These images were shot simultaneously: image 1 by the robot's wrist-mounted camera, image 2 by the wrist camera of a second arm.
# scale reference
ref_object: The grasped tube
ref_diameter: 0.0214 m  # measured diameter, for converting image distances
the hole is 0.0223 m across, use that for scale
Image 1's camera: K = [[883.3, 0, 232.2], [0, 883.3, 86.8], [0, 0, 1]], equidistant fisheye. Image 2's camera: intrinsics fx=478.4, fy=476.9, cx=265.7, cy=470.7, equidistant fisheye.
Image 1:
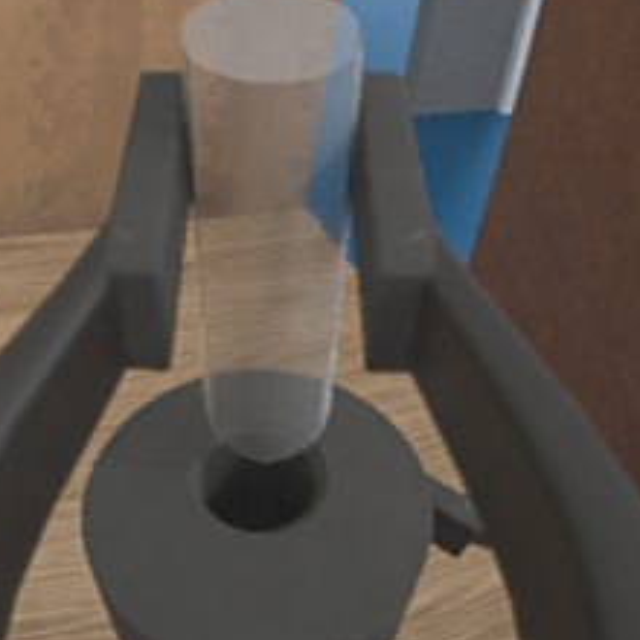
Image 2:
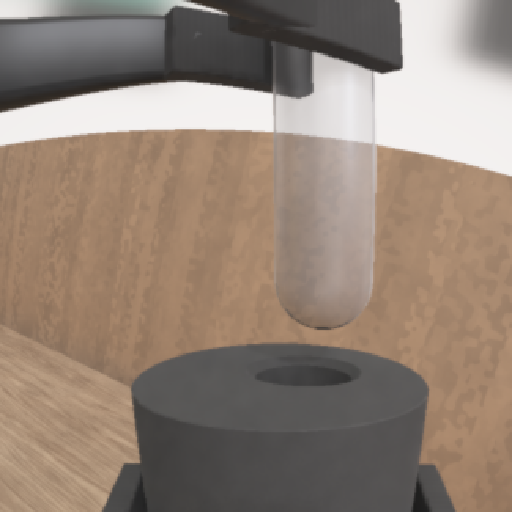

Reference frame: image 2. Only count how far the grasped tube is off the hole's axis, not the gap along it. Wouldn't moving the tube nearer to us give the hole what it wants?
Yes
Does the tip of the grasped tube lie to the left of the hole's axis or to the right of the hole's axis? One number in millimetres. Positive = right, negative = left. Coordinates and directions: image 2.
+4.1
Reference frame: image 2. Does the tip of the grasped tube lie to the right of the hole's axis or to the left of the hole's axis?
Right
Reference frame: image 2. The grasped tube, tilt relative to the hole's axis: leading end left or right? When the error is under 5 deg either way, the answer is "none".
none
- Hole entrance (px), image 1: (257, 475)
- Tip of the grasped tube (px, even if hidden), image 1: (267, 431)
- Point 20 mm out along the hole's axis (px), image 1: (258, 417)
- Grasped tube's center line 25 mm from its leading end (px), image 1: (268, 348)
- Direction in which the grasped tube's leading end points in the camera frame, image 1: [0.02, 0.82, 0.57]
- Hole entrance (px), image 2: (303, 369)
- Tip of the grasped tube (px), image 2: (322, 328)
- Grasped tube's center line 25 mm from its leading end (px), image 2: (324, 216)
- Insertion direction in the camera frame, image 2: [0.01, 0.89, 0.46]
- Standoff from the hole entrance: 9.4 mm
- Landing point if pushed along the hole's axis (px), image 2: (321, 368)
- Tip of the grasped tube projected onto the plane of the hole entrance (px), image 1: (266, 458)
